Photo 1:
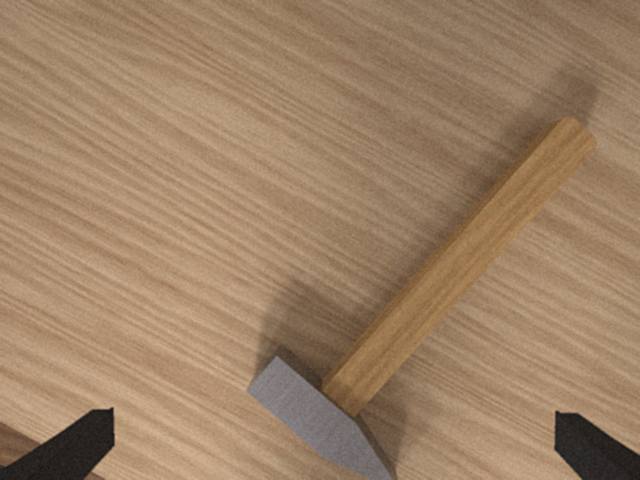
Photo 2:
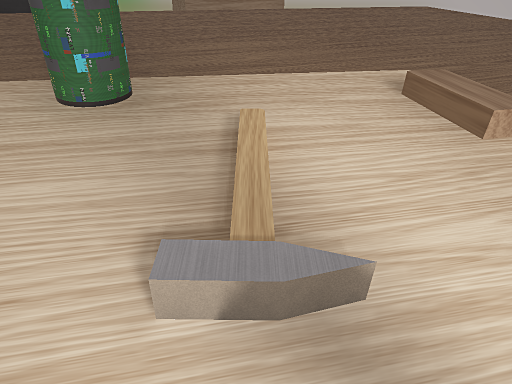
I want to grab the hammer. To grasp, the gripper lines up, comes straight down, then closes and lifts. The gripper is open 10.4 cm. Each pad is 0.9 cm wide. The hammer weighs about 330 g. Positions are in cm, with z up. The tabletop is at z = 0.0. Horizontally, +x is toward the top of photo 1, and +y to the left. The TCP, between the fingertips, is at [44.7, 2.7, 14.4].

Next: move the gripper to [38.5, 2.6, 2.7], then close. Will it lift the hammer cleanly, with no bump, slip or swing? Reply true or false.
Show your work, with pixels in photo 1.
Open fingertips: [224, 448] and [443, 450]
Their height above the table: 2.7 cm
Way in: clear.
Between the pads: nothing. They close 0.4 cm short of it.
Answer: false
